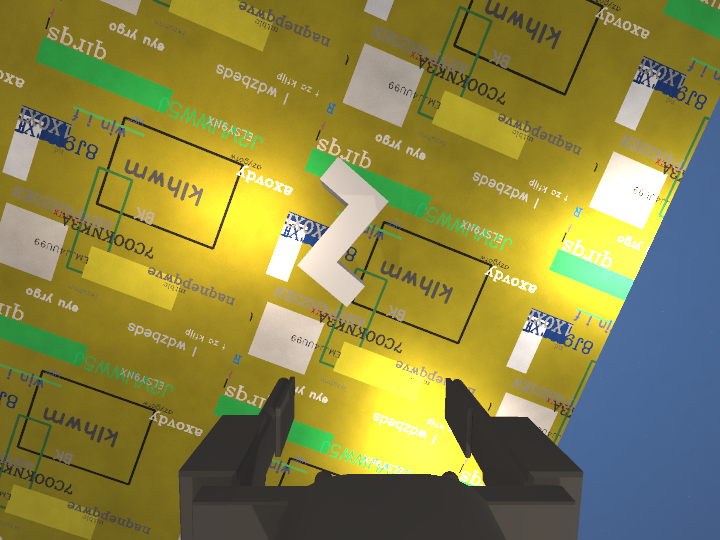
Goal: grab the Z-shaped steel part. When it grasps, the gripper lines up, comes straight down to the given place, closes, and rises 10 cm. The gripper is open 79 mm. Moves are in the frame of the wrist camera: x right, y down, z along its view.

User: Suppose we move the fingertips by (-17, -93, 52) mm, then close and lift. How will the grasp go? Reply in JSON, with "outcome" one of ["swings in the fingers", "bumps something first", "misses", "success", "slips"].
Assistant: {"outcome": "success"}

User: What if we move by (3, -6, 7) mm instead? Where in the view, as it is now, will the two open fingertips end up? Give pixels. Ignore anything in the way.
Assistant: (304, 379) and (447, 381)

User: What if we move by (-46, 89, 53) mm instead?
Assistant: (247, 488) and (359, 488)

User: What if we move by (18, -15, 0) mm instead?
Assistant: (329, 367) and (478, 369)

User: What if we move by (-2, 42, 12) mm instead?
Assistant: (296, 461) and (435, 461)
